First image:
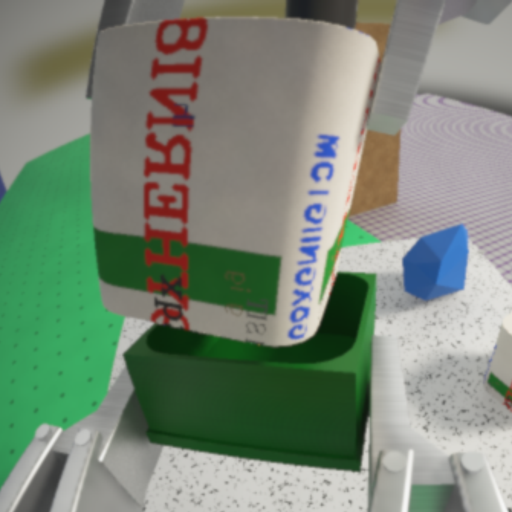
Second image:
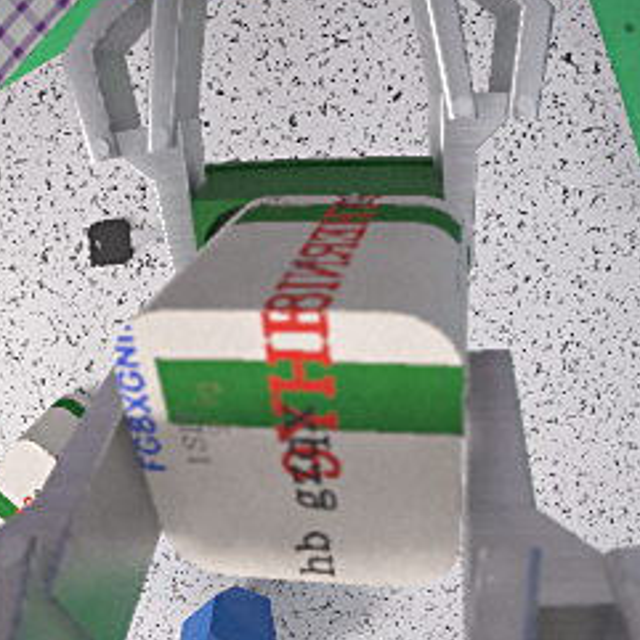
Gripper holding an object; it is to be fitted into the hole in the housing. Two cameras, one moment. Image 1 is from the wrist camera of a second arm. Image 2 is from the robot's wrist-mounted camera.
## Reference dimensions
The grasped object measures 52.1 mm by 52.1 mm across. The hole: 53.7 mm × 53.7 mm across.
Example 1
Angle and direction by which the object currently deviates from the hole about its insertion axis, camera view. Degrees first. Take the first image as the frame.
2.0° counterclockwise

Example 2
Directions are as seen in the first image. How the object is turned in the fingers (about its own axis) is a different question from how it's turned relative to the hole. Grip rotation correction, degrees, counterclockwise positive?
+3.8°

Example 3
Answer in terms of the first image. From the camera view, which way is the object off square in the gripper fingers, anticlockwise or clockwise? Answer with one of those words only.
clockwise

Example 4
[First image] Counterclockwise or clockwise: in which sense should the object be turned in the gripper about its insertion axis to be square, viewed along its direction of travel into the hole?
Counterclockwise

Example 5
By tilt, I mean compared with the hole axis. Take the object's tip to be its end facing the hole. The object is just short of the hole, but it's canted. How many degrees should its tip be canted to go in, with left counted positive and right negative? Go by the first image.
-8.9°

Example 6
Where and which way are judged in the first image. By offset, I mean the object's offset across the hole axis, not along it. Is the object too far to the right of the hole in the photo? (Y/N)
N

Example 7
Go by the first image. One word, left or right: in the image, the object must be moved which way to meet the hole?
right

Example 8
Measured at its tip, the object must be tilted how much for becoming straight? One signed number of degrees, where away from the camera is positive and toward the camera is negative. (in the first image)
-6.3°

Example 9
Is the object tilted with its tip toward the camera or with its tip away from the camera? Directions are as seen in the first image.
It's tilted 6.3° with its tip away from the camera.

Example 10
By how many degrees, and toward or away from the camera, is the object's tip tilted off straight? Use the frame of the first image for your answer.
6.3 degrees, away from the camera.

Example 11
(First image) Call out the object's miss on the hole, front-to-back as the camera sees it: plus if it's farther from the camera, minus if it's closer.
-2.0 mm
